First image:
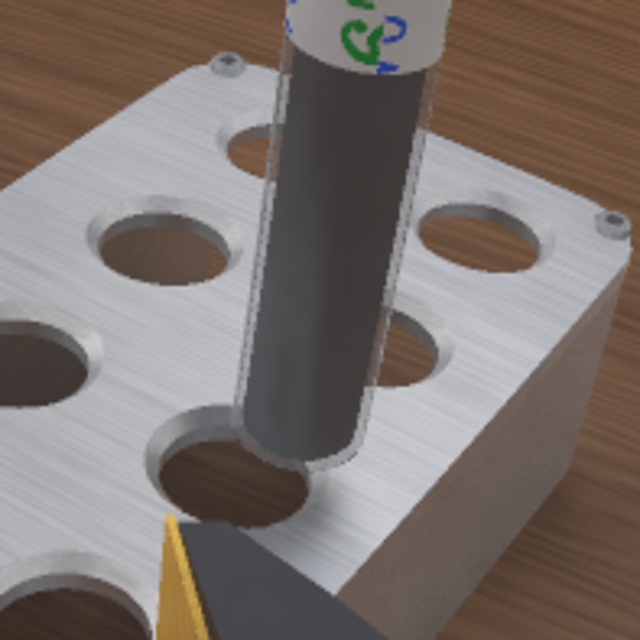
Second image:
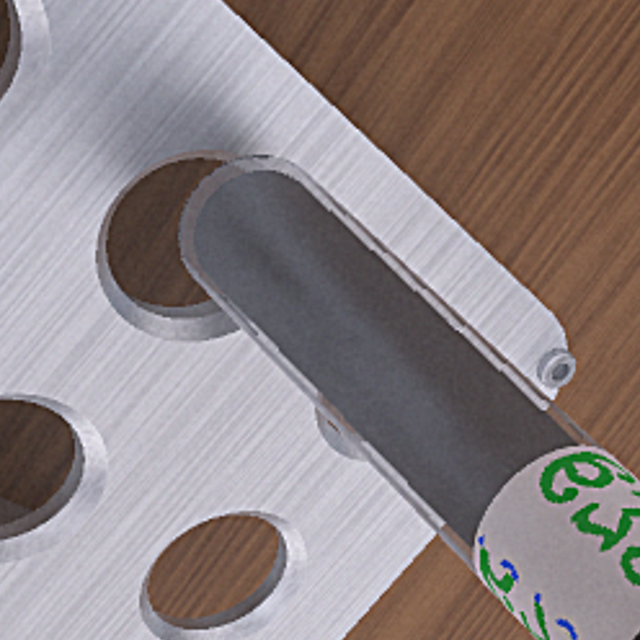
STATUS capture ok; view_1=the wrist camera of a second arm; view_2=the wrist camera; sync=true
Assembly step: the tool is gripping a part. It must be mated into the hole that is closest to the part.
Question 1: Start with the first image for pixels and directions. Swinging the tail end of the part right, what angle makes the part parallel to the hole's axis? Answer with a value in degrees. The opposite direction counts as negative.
-1
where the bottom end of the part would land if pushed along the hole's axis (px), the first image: [290, 472]
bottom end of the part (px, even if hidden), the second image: [250, 224]

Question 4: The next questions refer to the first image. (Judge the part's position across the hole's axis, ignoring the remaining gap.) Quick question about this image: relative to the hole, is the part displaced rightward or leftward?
It's displaced rightward.

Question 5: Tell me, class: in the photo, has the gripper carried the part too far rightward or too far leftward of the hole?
It has carried it too far rightward.
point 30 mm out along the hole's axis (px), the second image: [336, 394]
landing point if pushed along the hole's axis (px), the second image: [219, 192]
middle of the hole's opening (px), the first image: [236, 464]
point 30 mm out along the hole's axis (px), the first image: [261, 275]

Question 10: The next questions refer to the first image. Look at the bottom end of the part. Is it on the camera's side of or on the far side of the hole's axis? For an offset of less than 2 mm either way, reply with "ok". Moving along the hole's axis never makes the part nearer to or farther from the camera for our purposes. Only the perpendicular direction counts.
ok
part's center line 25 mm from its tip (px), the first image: [325, 271]
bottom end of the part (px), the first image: [297, 430]
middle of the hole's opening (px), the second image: [203, 249]
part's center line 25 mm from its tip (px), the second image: [371, 344]
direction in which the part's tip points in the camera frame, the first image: [-0.01, 0.70, 0.71]
